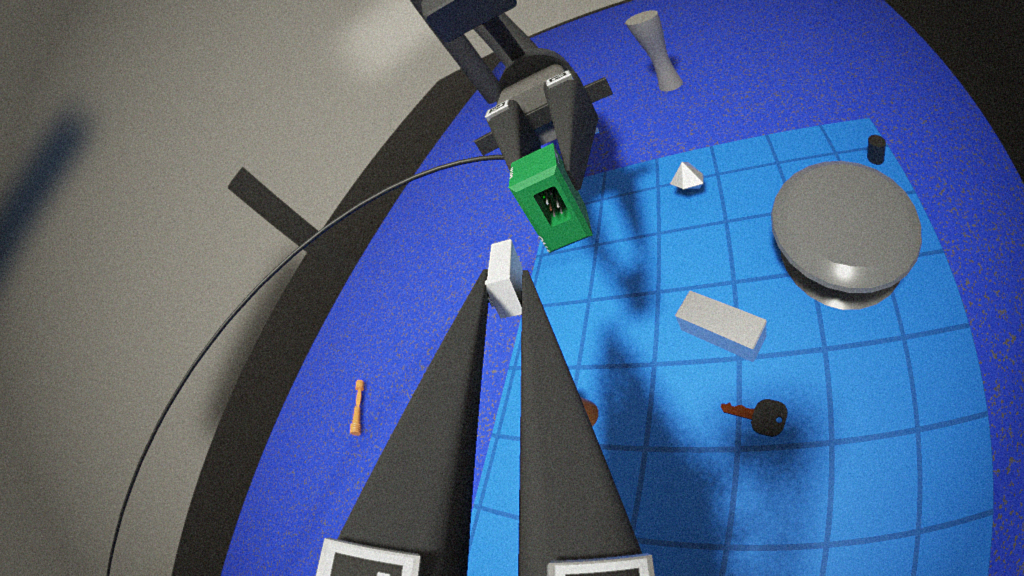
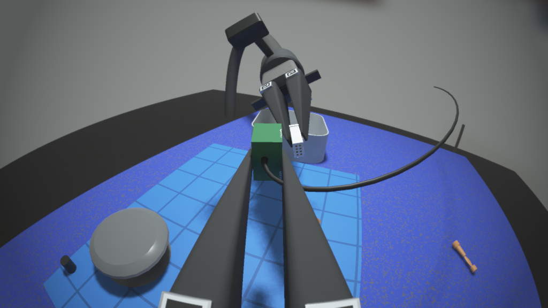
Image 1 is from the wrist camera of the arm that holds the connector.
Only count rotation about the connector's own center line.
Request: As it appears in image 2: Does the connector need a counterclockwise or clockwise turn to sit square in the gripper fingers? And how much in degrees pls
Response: Counterclockwise, 19.1°
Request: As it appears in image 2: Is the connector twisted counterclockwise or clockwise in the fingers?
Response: Clockwise
